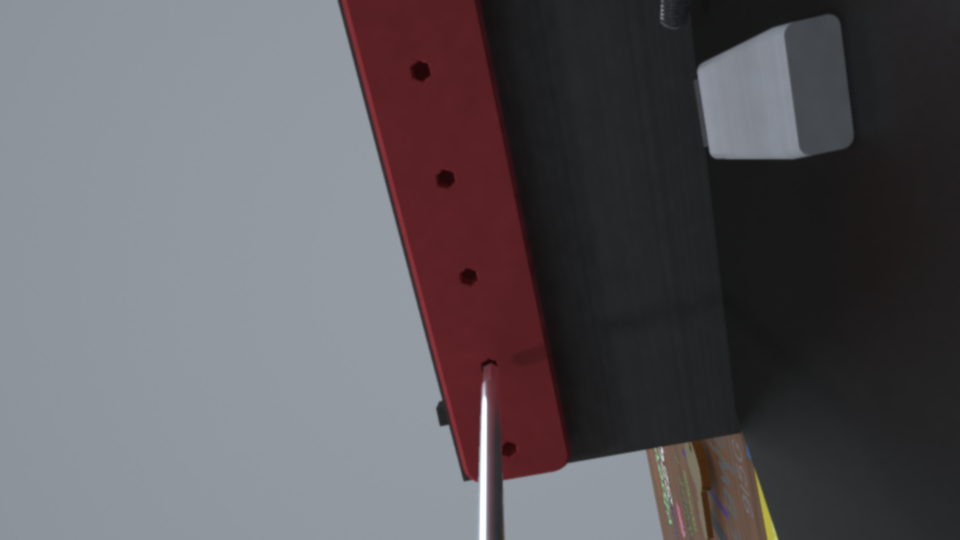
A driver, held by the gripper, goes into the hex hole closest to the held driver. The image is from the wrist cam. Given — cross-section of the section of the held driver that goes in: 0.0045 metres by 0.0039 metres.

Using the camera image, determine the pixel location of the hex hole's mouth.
(489, 367)

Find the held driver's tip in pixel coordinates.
(490, 370)

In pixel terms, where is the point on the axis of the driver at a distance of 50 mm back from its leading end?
(490, 482)

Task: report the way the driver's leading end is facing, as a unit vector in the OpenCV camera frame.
[0.02, -0.25, 0.97]

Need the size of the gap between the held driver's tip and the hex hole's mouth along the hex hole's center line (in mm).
3.2 mm

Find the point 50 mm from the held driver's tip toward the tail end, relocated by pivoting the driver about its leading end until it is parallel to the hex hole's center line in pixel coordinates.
(490, 493)

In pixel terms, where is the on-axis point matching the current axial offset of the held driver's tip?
(489, 372)

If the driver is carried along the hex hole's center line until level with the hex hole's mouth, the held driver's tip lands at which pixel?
(490, 365)

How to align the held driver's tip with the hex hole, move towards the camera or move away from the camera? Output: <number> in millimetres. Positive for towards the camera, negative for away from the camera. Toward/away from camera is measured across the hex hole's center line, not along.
-0.5

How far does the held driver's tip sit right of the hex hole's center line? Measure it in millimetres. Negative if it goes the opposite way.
0.3

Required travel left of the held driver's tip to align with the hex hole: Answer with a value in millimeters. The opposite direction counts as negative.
0.3

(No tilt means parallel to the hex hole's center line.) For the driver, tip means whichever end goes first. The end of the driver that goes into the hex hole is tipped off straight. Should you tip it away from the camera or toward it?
toward

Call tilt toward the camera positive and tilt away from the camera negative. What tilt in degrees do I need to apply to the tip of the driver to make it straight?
+3°

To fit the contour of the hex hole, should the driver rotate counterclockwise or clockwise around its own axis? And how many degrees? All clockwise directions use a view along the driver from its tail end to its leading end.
Counterclockwise, 12°

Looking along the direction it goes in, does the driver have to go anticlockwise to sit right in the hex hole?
Yes

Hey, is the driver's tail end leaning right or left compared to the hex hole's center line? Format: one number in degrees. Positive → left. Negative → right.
0
